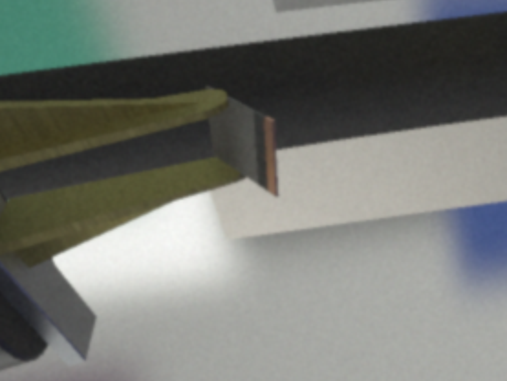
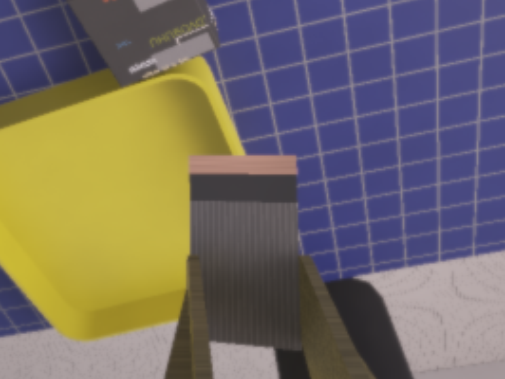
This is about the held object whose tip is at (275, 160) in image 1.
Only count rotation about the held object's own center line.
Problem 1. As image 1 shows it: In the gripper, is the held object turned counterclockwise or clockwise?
Clockwise
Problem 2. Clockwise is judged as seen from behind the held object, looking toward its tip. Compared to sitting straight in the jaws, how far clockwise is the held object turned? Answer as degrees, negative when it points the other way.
-17.1
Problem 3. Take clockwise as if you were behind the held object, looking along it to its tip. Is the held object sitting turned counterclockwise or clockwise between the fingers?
Counterclockwise
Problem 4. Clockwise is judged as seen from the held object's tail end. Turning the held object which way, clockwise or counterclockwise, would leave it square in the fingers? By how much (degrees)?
Clockwise, 17.1°
